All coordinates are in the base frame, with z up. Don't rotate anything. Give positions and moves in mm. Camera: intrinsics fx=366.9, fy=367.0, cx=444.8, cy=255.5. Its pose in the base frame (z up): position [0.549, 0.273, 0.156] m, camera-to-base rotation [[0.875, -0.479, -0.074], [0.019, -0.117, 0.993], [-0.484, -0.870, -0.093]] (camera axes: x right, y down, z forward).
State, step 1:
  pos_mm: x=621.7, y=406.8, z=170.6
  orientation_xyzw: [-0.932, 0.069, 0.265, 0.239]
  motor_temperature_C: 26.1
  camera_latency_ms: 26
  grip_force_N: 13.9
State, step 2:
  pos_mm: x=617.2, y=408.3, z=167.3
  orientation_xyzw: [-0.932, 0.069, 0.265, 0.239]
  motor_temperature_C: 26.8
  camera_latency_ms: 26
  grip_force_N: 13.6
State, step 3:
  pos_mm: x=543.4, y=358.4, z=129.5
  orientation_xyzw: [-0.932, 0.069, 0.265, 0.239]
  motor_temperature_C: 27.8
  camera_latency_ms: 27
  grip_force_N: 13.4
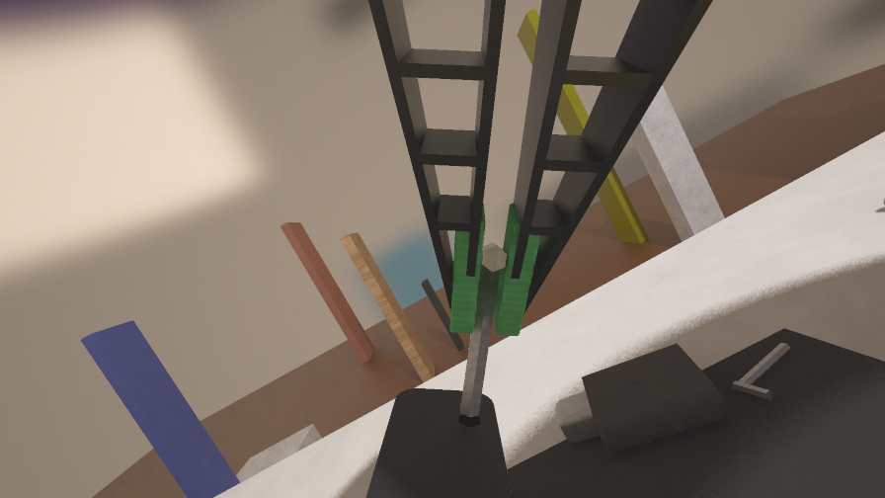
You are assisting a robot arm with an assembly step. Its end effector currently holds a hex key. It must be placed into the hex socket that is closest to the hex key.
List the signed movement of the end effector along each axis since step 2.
x=-73.8, y=-49.9, z=-37.8
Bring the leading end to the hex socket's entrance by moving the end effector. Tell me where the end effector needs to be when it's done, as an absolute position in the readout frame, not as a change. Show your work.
Now at x=543.4, y=358.4, z=129.5
Move by x=-1.2, y=1.4, z=-2.5
x: 543.4 - 1.2 = 542.2
y: 358.4 + 1.4 = 359.8
z: 129.5 - 2.5 = 127.0
So: x=542.2, y=359.8, z=127.0
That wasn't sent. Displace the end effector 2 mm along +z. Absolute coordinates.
x=543.4, y=358.4, z=131.5
